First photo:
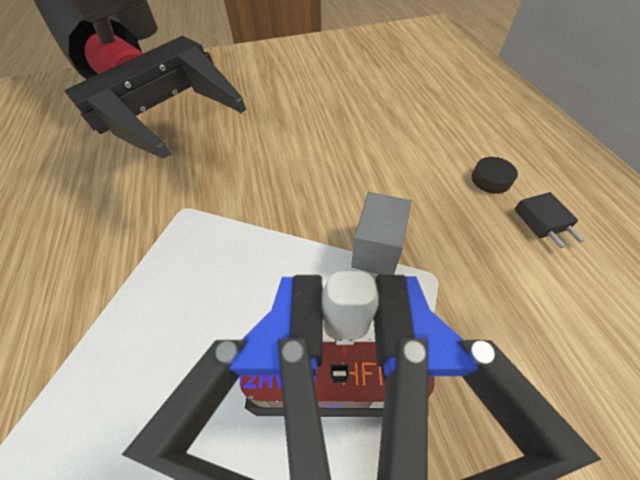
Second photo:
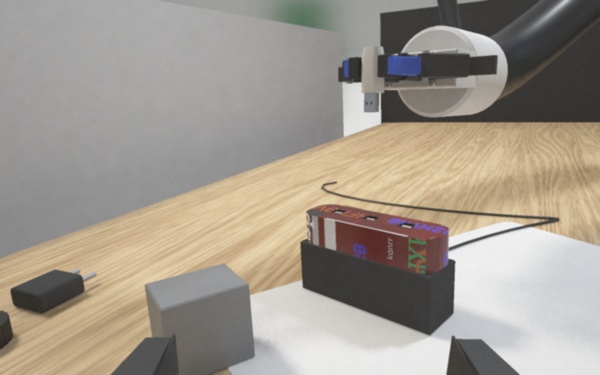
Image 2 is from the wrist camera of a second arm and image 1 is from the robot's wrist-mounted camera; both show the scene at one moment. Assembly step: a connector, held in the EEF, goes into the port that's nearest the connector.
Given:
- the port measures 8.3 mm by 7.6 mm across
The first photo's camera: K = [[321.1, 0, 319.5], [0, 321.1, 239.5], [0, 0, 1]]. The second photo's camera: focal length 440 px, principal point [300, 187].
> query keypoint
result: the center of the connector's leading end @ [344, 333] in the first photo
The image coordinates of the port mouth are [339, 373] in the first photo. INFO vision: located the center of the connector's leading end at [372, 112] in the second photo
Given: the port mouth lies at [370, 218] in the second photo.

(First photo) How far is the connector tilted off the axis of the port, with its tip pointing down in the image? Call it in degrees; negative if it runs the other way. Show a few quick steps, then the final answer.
Tip at [344, 333]
30 mm back along its center line: [349, 302]
If it were straight, that would be at [348, 295]
The difference has a component of 6.3 px down in the image
At about 3.52 px/mm, that's 6.3 / 3.52 = 1.8 mm
Its back end leans asin(1.8 / 30) = 3° that way, so its tip points up in the image
Answer: -3
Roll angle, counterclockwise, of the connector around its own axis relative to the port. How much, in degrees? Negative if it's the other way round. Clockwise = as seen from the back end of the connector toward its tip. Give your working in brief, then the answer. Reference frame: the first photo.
Across its tip, its midline runs from [332, 333] to [356, 333]
Matched to the port, that would run from [332, 333] to [356, 333]
So it's rolled about 0°
Answer: 0
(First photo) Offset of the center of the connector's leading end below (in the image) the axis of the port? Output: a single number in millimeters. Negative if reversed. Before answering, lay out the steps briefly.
Tip at [344, 333], port at [339, 373]
Gap along the axis ≈ 70.2 mm
Pushed straight in, it lands at [339, 378]
Its miss has a component of 5.5 px down in the image
Scale that way ≈ 2.03 px/mm
Offset = 5.5 / 2.03 = 2.7 mm
Answer: 2.7
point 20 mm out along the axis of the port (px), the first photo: [340, 363]
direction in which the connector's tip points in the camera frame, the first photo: [0.02, 0.52, 0.85]
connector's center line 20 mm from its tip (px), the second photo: [372, 80]
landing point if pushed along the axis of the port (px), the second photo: [373, 217]
